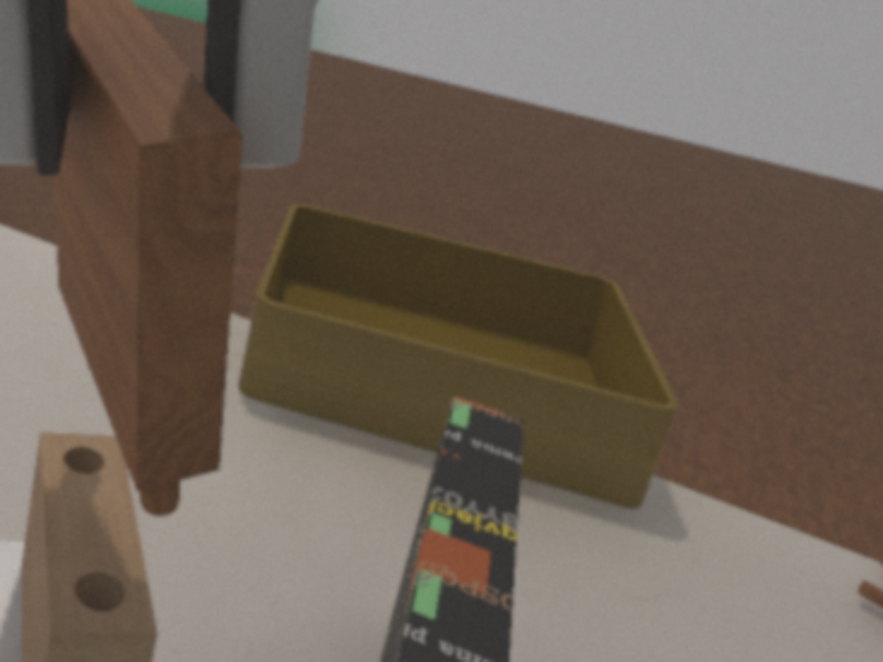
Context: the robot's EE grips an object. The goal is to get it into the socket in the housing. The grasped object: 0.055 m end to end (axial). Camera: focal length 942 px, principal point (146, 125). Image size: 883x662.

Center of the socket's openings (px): (91, 519)
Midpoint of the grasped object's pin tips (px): (130, 429)
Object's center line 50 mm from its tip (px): (129, 96)
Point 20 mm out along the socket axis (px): (113, 385)
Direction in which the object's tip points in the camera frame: [-0.01, 0.87, 0.50]
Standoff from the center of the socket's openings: 10.2 mm
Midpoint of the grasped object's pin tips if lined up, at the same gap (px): (102, 452)
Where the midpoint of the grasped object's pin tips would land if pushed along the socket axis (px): (118, 494)

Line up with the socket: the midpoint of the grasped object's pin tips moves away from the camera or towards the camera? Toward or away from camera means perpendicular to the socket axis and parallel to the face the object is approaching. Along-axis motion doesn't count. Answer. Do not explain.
Towards

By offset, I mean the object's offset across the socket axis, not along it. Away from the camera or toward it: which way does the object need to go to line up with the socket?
toward

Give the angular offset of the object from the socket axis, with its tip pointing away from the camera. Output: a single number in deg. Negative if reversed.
+14

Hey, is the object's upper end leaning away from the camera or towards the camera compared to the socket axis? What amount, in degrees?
Towards, 14°

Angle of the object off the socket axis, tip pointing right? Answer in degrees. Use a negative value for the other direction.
+7

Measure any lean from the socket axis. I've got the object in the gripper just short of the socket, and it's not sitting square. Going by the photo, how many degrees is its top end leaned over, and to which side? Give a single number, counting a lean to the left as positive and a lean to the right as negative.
7°

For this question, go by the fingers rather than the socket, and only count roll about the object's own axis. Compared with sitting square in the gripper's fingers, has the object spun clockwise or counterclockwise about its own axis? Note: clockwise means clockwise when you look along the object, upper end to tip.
Counterclockwise

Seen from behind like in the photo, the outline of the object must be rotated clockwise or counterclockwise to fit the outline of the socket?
clockwise
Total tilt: 16°
